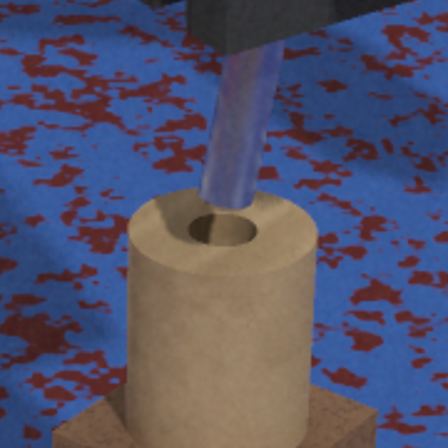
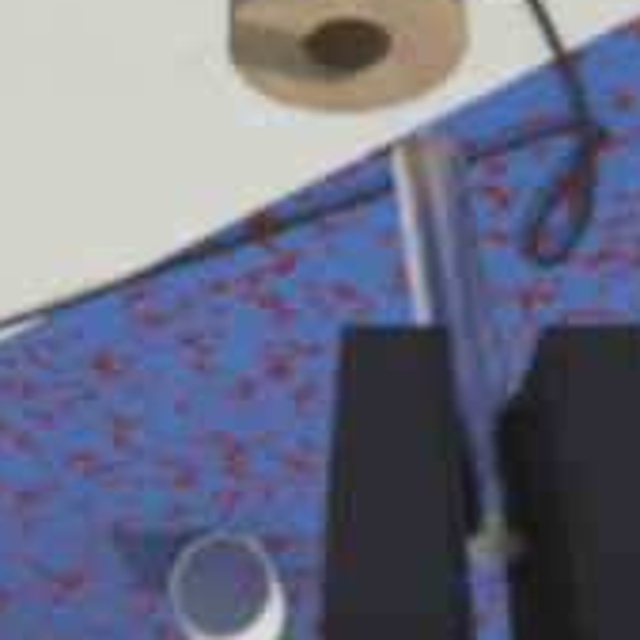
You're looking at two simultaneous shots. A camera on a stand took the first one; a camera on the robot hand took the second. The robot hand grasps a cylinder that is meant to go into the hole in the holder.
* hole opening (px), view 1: (222,229)
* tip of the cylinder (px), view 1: (224,203)
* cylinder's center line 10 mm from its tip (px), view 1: (243,109)
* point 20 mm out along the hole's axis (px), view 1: (228,48)
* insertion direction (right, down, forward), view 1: [-0.04, 0.87, 0.49]
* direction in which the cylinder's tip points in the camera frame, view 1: [-0.19, 0.88, 0.43]
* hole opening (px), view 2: (347,45)
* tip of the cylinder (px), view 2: (426,149)
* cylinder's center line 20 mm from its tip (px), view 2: (465,373)
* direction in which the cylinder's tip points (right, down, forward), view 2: [-0.04, -0.65, 0.76]
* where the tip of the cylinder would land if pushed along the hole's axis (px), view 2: (420,76)
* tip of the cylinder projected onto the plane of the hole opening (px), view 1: (222,265)
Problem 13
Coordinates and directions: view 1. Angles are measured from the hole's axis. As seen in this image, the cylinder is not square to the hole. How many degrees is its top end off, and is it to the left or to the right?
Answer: 9 degrees, to the right
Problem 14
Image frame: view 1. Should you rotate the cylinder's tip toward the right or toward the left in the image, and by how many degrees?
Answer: Toward the right, 9°
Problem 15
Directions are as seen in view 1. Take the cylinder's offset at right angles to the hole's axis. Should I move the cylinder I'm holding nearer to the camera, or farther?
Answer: I should move it farther.
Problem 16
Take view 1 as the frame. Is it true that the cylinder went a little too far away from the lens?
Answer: No
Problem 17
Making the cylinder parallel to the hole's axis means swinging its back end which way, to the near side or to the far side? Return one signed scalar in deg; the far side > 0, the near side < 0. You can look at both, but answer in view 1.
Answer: -3
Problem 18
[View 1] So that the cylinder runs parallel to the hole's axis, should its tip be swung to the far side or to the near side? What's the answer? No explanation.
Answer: far side
